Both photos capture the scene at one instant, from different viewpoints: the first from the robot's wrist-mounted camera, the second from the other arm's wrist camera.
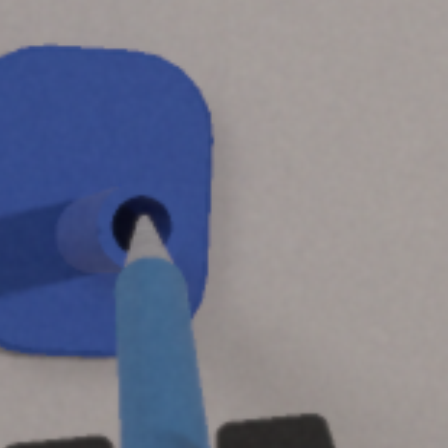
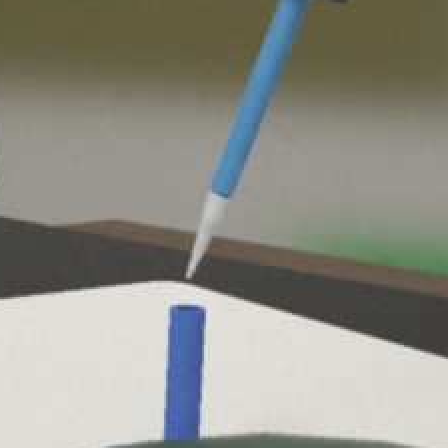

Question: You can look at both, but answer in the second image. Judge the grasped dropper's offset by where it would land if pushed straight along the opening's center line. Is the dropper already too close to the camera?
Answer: Yes
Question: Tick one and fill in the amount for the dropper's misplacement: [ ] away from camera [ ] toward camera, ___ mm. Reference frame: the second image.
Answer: Toward camera, 1.1 mm
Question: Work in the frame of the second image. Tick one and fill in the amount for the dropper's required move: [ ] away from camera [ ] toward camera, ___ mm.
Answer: Away from camera, 1.1 mm
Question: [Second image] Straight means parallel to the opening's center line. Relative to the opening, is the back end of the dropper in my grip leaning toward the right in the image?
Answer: Yes
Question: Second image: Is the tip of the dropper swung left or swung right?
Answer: It's swung left.
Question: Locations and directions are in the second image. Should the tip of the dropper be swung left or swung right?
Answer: It should be swung right.
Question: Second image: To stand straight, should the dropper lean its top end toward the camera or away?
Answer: away
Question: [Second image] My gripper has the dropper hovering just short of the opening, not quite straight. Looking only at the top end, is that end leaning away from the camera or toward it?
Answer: Toward the camera.
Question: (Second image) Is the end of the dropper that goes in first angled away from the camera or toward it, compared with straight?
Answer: away
